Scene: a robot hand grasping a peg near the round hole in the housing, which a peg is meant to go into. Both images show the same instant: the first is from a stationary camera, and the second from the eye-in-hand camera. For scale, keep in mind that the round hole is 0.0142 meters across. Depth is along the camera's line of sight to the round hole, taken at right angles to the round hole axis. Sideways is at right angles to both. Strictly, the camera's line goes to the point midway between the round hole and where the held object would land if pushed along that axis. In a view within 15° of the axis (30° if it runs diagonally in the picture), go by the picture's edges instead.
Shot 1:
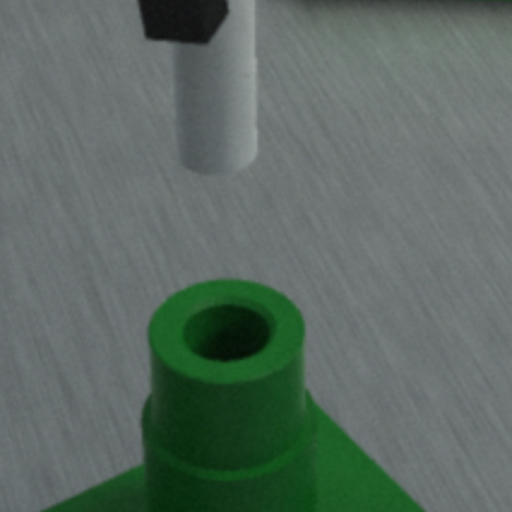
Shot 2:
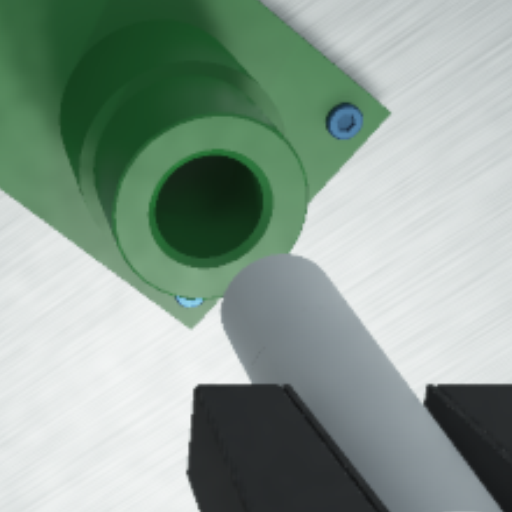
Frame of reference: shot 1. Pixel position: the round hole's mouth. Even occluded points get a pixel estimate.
[226, 327]

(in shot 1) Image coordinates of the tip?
[216, 151]

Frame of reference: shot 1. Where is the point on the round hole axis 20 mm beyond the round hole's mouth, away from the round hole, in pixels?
[223, 230]

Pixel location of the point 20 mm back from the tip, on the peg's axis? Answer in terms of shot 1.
[212, 38]

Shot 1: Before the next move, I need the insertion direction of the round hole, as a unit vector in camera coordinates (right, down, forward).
[0.01, 0.80, 0.60]

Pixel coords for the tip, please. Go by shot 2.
[277, 307]

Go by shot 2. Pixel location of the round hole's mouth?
[210, 210]

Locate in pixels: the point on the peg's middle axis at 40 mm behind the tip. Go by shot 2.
[392, 491]

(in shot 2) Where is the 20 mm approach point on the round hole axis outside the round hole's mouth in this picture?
[244, 265]

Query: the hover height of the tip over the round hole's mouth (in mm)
34.7 mm

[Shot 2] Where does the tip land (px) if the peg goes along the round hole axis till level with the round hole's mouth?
[213, 203]

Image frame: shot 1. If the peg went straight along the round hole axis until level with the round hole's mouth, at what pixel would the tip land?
[221, 325]

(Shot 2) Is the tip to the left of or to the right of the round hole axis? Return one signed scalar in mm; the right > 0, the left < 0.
0.7

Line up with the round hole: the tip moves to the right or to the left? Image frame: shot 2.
Left

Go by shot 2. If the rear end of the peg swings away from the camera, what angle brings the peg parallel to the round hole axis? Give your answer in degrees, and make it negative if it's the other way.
0

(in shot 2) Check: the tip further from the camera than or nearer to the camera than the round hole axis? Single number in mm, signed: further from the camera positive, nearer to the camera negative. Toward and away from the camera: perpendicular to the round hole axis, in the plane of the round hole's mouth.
-0.6
